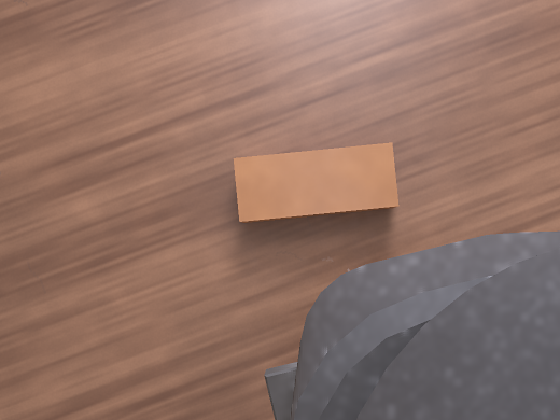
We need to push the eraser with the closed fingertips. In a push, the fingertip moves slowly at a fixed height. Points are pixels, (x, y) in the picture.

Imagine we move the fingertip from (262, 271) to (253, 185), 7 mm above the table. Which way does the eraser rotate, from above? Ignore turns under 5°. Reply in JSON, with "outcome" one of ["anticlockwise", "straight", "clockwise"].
{"outcome": "clockwise"}
